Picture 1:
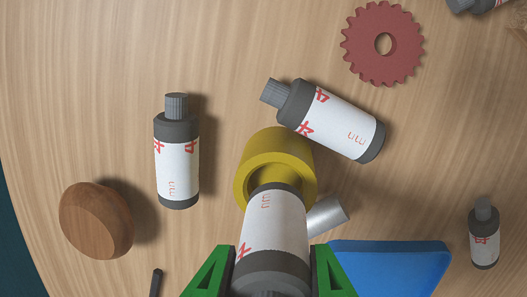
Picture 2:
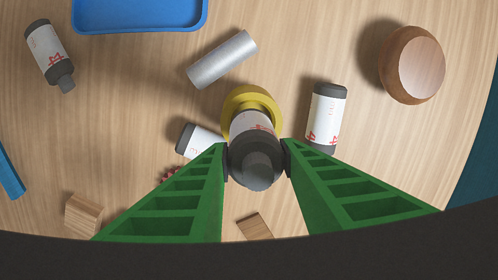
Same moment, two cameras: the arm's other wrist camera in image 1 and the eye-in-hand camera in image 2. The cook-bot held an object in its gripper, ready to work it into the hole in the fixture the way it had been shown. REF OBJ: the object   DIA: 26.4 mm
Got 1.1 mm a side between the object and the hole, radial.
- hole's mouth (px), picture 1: (275, 191)
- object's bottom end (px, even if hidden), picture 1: (276, 204)
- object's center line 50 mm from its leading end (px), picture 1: (271, 288)
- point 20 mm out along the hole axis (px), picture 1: (273, 215)
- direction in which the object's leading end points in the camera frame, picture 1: [0.07, -0.40, 0.91]
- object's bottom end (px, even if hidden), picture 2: (250, 127)
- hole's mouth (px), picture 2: (251, 123)
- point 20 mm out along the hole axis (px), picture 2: (253, 132)
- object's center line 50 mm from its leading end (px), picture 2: (255, 159)
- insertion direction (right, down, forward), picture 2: [-0.04, -0.35, 0.94]
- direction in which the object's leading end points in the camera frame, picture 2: [-0.03, -0.35, 0.94]
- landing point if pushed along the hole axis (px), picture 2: (250, 123)
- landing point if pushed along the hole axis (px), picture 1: (277, 191)
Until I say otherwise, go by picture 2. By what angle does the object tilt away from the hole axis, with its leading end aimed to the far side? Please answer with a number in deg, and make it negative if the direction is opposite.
0
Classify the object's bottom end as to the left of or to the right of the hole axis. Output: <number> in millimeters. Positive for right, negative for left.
-1.0
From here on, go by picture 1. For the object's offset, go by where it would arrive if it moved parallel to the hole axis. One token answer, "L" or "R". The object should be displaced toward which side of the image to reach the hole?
L
